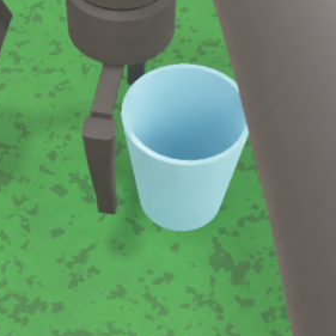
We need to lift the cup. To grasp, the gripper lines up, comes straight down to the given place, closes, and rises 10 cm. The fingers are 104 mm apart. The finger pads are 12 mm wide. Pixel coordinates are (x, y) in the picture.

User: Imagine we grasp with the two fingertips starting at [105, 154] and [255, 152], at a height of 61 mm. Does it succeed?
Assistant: Yes
